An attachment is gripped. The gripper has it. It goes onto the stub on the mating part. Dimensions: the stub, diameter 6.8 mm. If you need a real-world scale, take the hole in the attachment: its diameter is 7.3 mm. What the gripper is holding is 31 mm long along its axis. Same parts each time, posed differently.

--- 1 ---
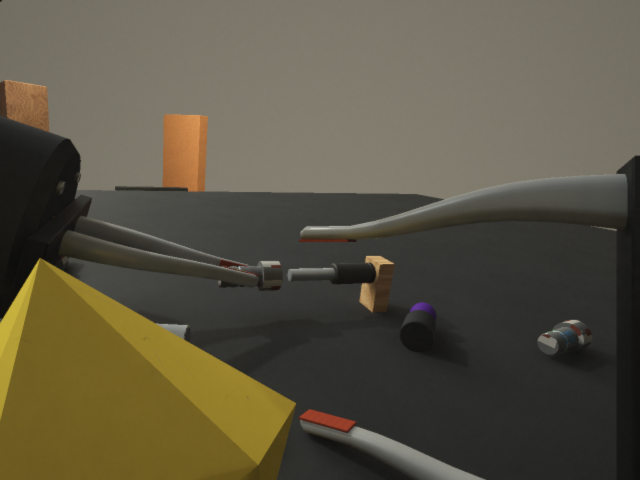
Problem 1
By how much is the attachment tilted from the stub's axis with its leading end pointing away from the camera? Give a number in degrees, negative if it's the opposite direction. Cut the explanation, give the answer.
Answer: 0
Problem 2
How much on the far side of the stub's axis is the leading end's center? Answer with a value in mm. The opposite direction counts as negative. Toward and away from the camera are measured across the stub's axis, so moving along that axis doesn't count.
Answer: 0.0
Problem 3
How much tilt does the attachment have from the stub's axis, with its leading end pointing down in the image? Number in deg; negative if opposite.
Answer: 0

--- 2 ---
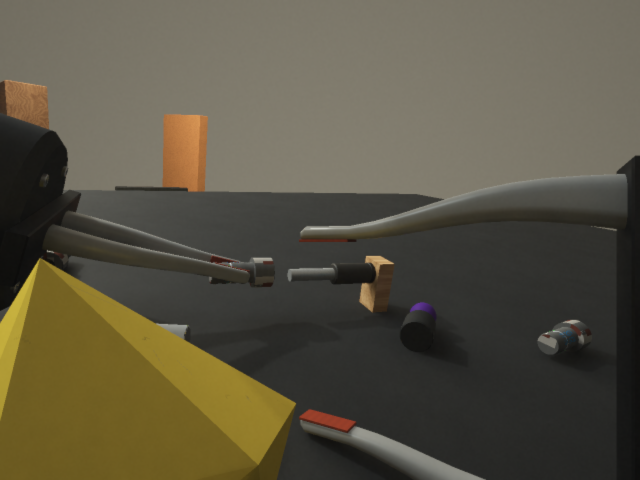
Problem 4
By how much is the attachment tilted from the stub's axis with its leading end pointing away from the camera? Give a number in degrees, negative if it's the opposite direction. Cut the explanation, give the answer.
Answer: 0
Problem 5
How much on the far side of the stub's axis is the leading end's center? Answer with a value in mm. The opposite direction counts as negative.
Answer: -1.7
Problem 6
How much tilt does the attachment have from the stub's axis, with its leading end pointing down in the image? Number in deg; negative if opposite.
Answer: 0

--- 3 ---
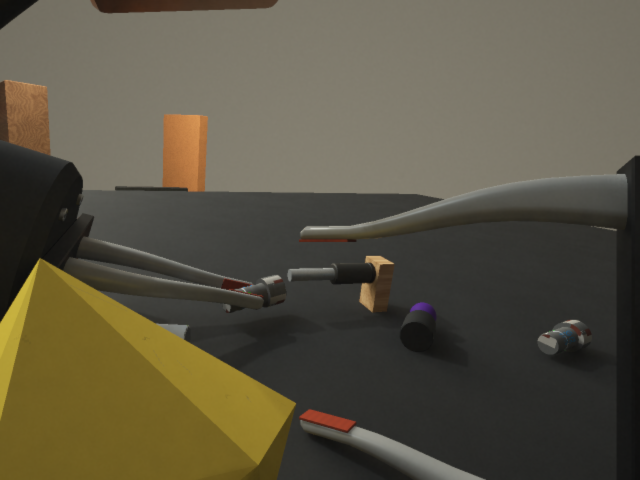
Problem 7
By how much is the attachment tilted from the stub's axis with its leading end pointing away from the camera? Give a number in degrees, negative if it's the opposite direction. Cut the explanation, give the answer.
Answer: 14
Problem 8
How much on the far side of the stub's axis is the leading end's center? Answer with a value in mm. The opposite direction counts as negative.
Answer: 2.8
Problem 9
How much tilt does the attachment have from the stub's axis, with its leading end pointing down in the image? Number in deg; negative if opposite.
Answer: -10

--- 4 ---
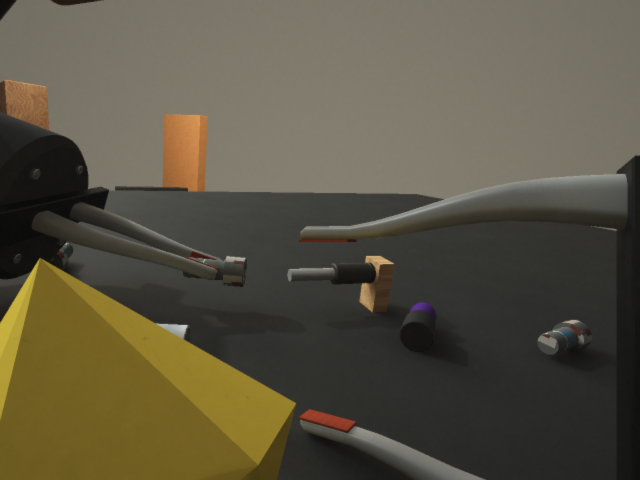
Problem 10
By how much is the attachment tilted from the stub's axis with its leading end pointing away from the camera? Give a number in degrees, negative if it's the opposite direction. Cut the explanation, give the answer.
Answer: -19
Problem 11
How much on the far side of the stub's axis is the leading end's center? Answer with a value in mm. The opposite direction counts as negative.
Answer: 6.0
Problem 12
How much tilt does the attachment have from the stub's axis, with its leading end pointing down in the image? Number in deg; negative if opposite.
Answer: 7

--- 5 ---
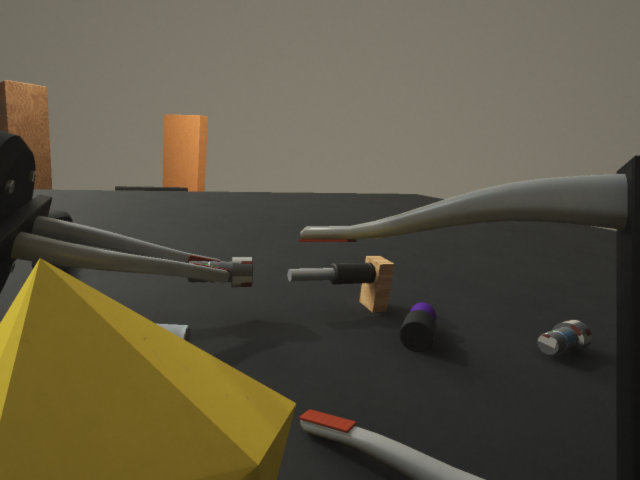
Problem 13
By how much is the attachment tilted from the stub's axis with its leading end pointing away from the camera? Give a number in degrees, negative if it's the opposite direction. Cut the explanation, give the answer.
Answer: -9
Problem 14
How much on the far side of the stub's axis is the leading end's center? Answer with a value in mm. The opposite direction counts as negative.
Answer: -0.8
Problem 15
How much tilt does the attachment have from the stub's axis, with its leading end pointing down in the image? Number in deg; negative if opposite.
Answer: 2
